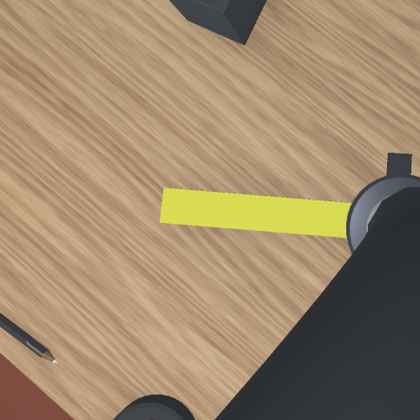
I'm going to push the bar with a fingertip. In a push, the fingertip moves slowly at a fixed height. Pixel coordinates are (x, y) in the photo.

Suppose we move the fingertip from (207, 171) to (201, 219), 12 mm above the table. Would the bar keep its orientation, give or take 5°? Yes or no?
No

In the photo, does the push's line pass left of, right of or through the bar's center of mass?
Left of it

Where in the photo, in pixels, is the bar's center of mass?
(266, 212)
